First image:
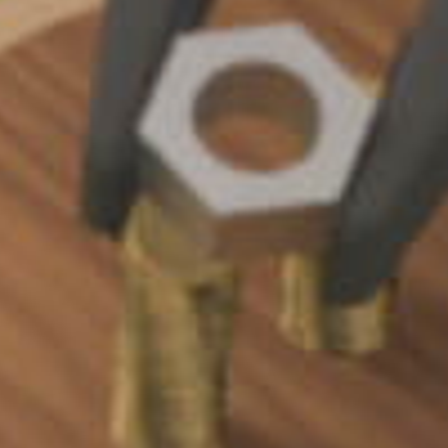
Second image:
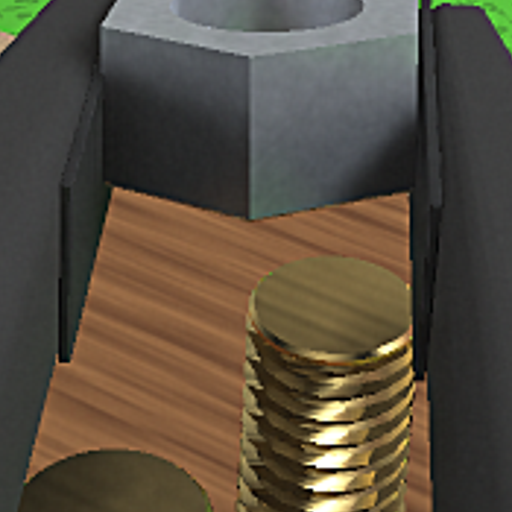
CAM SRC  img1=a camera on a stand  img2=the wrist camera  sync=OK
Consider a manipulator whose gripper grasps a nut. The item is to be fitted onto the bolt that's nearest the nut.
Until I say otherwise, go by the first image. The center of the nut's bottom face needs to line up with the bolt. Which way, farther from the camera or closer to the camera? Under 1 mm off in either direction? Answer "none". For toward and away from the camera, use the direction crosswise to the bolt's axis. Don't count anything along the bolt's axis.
none
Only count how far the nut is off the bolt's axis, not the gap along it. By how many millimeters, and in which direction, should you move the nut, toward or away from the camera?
0.7 mm away from the camera
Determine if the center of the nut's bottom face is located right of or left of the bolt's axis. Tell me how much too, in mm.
5.1 mm right
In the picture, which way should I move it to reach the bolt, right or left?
left
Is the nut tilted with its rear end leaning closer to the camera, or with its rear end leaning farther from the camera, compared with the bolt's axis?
closer
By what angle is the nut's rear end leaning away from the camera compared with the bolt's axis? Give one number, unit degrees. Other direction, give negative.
-11
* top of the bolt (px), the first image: [188, 233]
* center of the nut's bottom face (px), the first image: [248, 171]
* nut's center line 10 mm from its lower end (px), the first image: [257, 117]
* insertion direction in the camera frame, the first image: [0.03, 0.70, 0.71]
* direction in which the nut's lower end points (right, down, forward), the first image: [0.05, 0.55, 0.84]
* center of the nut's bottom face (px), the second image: [266, 157]
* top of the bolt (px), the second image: [335, 303]
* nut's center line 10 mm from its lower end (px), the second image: [267, 7]
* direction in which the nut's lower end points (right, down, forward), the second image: [-0.02, 0.99, 0.17]
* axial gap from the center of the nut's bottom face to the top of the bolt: 11.1 mm
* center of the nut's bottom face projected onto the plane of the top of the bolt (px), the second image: [258, 302]
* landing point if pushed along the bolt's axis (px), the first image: [239, 245]
